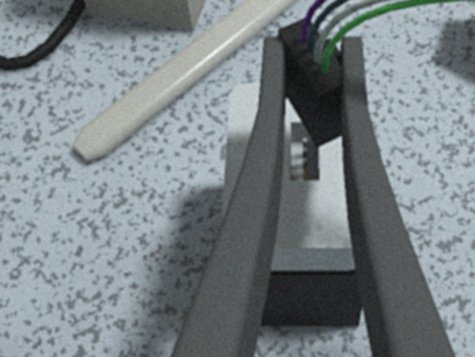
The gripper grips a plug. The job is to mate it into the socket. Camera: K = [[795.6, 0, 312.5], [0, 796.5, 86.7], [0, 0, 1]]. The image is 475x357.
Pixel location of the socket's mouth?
(304, 150)

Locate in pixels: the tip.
(313, 115)

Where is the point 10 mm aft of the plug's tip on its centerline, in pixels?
(313, 84)

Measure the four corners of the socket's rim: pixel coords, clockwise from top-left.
(290, 121), (319, 121), (319, 180), (289, 180)

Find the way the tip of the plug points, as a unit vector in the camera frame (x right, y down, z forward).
[0.00, 0.50, 0.86]

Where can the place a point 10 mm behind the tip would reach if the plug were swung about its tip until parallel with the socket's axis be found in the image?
(313, 81)

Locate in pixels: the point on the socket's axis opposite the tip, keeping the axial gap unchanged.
(304, 116)

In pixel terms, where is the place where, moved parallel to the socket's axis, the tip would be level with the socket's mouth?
(313, 150)

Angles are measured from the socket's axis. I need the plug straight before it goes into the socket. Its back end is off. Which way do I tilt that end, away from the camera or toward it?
Away from the camera.

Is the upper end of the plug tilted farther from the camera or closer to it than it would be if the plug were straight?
closer

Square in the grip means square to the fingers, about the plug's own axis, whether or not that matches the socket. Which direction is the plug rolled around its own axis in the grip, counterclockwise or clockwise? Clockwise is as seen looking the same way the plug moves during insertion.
Counterclockwise

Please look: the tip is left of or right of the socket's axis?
Right

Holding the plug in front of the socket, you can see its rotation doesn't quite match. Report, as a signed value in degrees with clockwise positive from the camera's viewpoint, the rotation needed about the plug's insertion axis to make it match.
+28 degrees

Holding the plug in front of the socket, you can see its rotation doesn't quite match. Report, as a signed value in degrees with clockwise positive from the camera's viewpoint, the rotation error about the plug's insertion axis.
-28 degrees
